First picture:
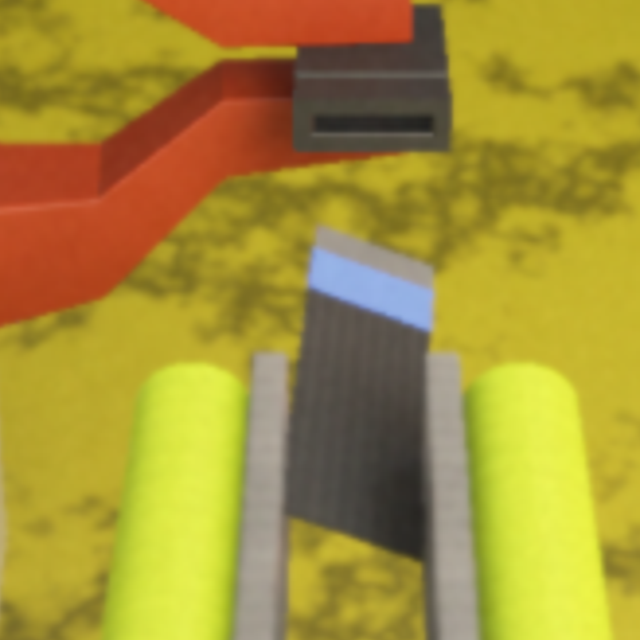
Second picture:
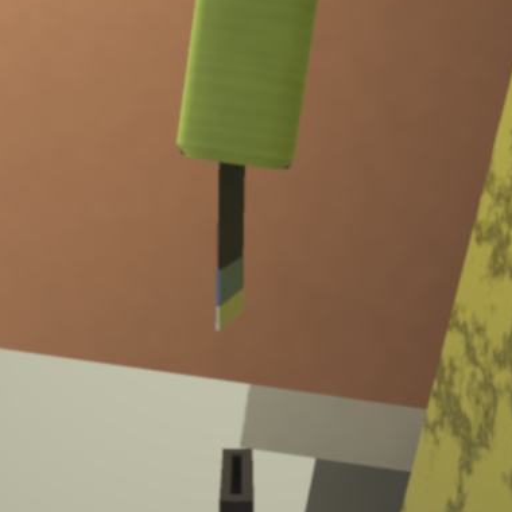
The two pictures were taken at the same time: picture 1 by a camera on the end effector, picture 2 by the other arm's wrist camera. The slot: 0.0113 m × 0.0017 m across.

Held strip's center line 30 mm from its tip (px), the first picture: [356, 460]
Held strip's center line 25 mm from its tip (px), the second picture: [232, 173]
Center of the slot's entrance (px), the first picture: [372, 125]
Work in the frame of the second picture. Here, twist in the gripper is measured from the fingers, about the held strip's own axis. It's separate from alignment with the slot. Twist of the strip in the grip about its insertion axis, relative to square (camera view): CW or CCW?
CW
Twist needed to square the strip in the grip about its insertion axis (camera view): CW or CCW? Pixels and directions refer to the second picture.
CCW
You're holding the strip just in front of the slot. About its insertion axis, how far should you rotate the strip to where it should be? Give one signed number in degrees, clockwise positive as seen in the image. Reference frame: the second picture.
-21°
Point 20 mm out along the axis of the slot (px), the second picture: [239, 361]
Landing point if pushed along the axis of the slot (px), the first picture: [371, 108]
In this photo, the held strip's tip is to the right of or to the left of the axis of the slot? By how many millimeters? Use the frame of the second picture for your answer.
Left, 2 mm
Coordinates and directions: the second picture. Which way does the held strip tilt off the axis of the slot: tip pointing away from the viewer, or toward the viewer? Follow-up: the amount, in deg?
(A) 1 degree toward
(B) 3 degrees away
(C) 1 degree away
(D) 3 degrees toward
B
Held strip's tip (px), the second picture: [230, 319]
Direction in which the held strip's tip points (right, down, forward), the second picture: [-0.02, 0.99, 0.13]
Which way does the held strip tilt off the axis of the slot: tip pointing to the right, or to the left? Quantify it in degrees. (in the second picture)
0 degrees
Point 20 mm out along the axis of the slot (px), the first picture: [374, 224]
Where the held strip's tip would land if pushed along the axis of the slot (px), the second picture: [227, 472]
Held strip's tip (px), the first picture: [374, 249]
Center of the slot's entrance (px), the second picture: [237, 472]
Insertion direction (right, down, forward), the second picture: [-0.02, 1.00, 0.08]
